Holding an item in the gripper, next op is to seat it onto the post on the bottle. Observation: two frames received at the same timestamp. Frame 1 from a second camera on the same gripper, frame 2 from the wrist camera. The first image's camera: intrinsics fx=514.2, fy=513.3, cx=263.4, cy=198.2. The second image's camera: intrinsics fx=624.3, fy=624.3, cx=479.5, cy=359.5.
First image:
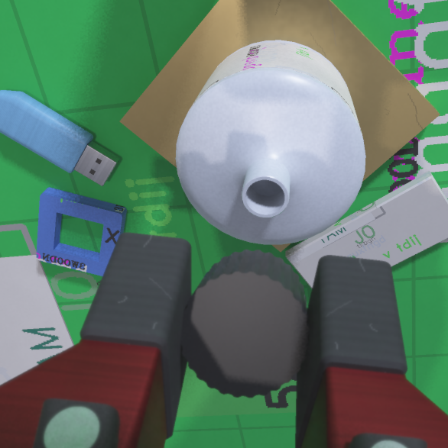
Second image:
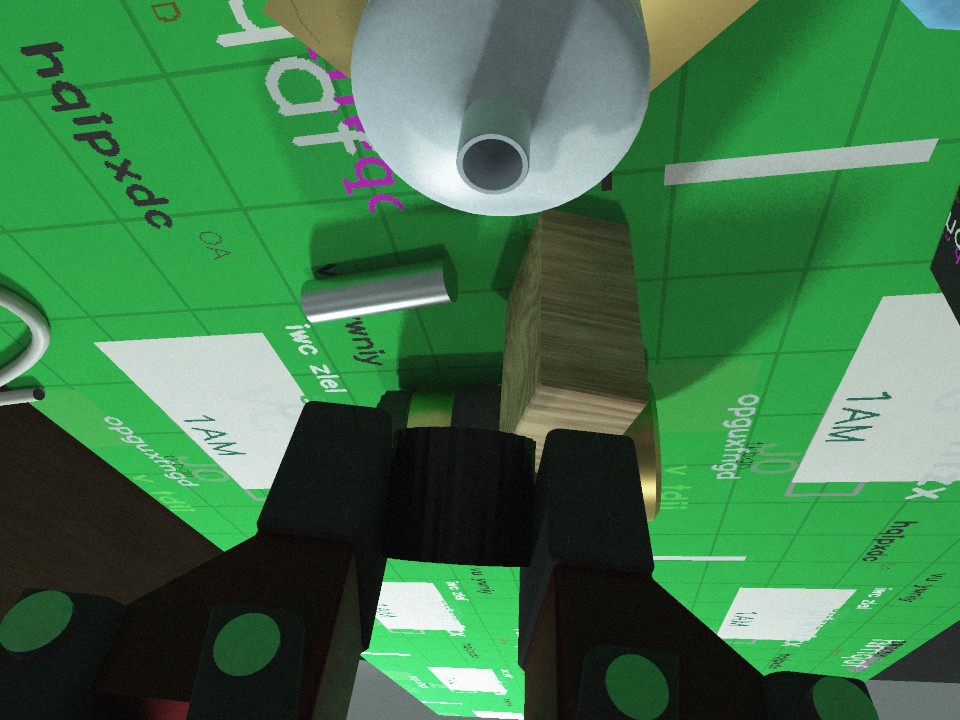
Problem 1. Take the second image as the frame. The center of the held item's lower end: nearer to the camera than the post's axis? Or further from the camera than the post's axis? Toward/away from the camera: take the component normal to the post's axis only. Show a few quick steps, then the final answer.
The second image: leading end at (464, 438), post at (492, 165)
The first image: leading end at (251, 302), post at (265, 197)
Let g be the gap along the axis, d the offset away from the second image's camera, and s the offset to the right in the second image
s ≈ -0.3 mm
In the second image it looks 31.0 mm out along the axis: 0.58 g + 0.81 d = 31.0
In the first image it looks 16.4 mm out along the axis: 0.47 g - 0.88 d + 0.02 s = 16.4
Solving: g = 45.5 mm, d = 5.7 mm
=> Further
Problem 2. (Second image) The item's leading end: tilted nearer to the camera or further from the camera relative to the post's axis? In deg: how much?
22° nearer
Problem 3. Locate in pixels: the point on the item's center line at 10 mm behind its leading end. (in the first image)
(246, 325)
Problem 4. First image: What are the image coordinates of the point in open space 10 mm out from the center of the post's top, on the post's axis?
(262, 218)
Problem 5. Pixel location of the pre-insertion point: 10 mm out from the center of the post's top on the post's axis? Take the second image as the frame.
(488, 207)
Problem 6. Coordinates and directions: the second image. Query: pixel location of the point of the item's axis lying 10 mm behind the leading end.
(458, 526)
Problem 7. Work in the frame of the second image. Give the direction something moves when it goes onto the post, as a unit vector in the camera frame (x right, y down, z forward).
[0.07, -0.79, 0.60]
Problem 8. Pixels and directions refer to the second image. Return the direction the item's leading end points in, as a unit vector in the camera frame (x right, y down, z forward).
[0.06, -0.96, 0.27]
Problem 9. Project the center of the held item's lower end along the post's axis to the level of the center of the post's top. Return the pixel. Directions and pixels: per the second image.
(488, 194)
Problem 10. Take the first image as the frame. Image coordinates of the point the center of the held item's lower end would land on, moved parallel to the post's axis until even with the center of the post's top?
(268, 176)
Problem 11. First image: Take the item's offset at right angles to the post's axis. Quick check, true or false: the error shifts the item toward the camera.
True
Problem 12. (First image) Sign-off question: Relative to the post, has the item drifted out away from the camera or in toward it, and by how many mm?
In toward the camera, 5.5 mm
